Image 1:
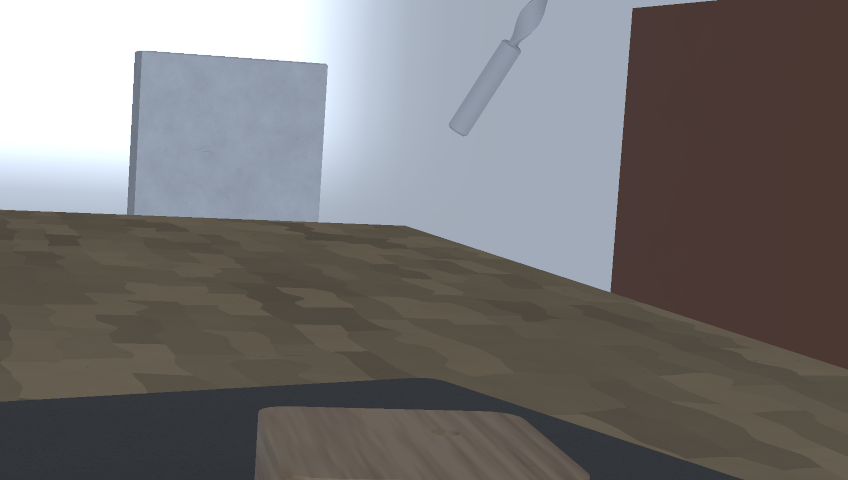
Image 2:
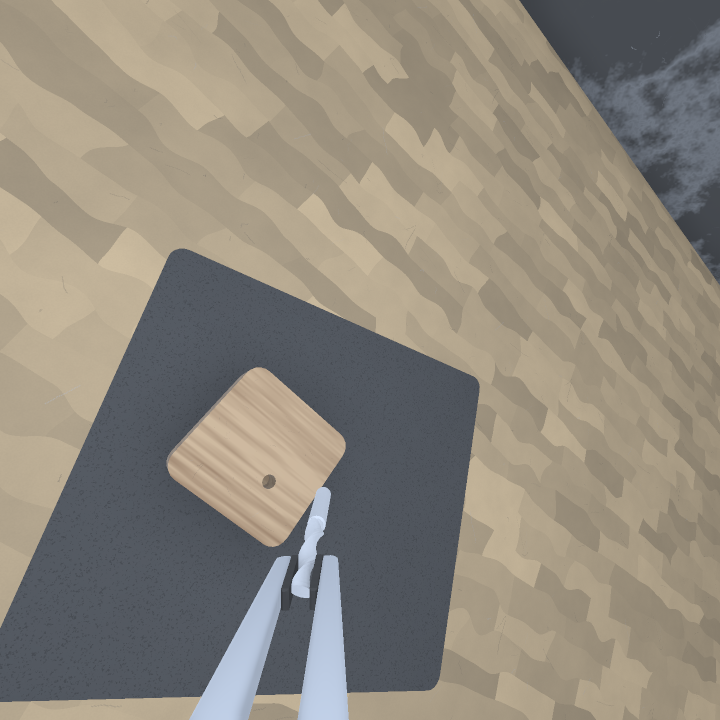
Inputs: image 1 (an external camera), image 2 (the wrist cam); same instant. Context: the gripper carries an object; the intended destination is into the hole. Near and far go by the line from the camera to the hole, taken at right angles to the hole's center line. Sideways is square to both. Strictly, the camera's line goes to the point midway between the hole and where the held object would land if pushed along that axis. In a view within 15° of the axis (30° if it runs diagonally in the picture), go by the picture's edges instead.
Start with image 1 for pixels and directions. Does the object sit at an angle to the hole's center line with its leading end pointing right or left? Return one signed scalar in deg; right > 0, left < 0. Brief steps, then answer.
Leading end at (456,131)
30 mm back along its center line: (517,37)
If it were straight, that would be at (464,19)
The difference has a component of 53.8 px right
At about 3.74 px/mm, that's 53.8 / 3.74 = 14.4 mm
Its tail end leans asin(14.4 / 30) = 29° that way, so its leading end points left
=> -29
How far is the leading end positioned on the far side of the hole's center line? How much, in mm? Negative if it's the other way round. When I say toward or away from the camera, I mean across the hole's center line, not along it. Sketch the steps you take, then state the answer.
Image 1: leading end at (456,131), hole at (445,432)
Image 2: leading end at (323,493), hole at (269,481)
Let g be the gap along the axis, d the offset away from image 1's camera, and s the offset to the right in image 1
s ≈ -2.6 mm
In image 1 it looks 80.8 mm out along the axis: 0.98 g + 0.21 d = 80.8
In image 2 it looks 21.8 mm out along the axis: 0.29 g + 0.87 d - 0.4 s = 21.8
Solving: g = 83.3 mm, d = -3.9 mm
=> -3.9
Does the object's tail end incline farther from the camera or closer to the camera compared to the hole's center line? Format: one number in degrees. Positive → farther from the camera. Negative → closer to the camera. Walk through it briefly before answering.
If it were straight, the object would be seen about 89° from end-on
It's seen about 81° from end-on
Its tail end leans 89 - 81 = 8° closer to the camera, so its leading end points farther from the camera
=> -8
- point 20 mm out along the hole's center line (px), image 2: (278,486)
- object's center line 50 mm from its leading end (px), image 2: (307,563)
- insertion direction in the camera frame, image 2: [-0.48, 0.16, 0.86]
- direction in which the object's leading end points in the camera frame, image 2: [-0.01, -0.01, 1.00]
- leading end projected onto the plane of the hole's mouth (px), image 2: (268,472)
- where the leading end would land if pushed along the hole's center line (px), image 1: (436,435)
